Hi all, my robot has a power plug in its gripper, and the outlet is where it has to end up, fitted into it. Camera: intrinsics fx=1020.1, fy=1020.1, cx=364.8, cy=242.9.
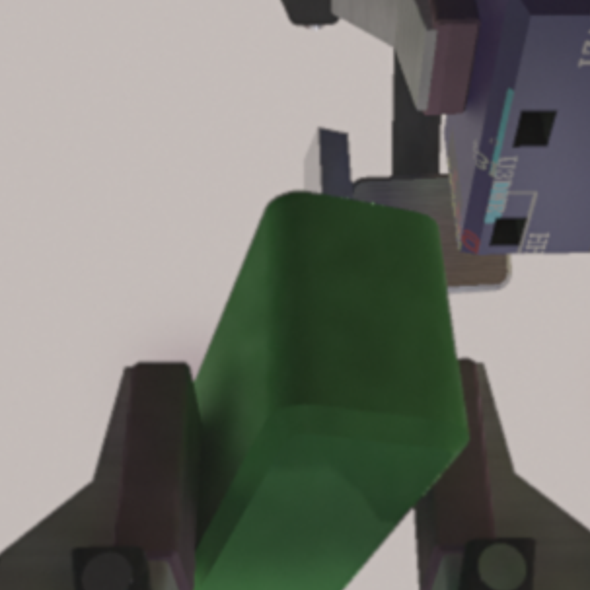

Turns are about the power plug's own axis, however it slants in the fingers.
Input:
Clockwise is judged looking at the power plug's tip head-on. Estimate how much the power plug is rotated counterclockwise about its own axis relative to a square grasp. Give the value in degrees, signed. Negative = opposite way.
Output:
17
